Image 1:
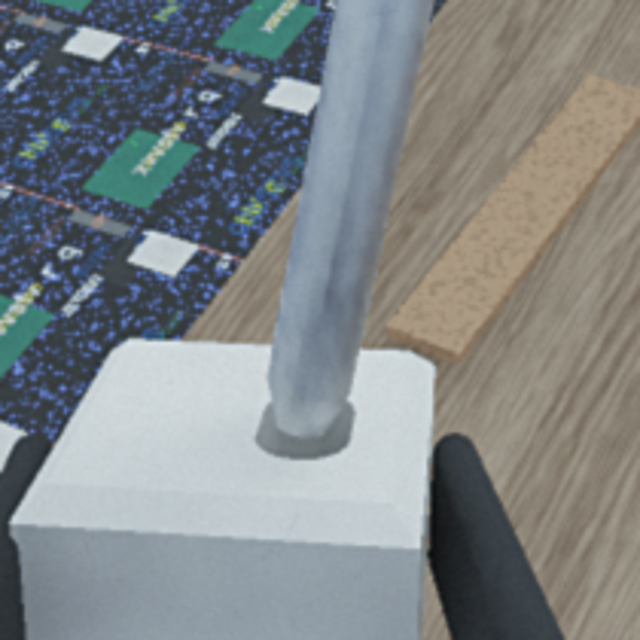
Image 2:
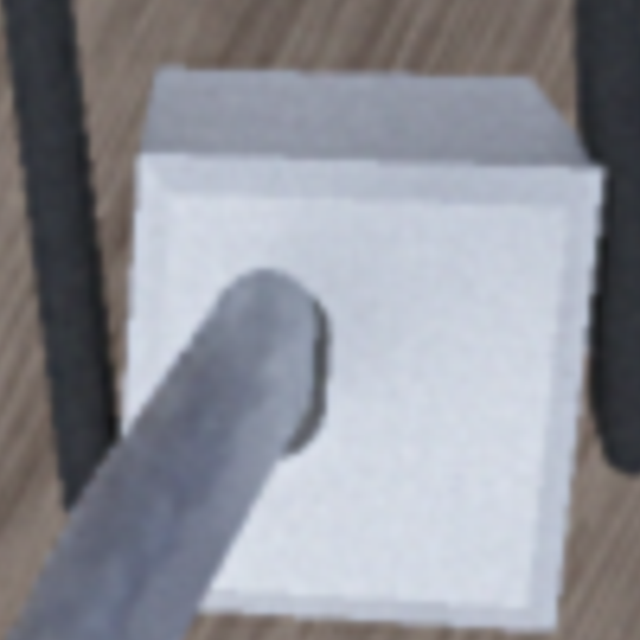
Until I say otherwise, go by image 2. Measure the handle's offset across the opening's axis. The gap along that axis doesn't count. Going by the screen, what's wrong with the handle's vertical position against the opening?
It's high
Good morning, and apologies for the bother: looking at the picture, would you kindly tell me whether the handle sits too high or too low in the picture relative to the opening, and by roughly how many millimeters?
Too high, by 3.0 mm
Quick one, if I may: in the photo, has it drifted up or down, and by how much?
Up, 3.0 mm
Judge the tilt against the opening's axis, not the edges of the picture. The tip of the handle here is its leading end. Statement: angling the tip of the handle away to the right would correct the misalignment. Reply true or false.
false
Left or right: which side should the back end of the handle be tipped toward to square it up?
Right
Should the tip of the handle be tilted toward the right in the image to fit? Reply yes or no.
no
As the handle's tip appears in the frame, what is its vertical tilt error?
Tip tilted up
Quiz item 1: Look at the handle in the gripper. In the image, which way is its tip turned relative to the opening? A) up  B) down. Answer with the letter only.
A
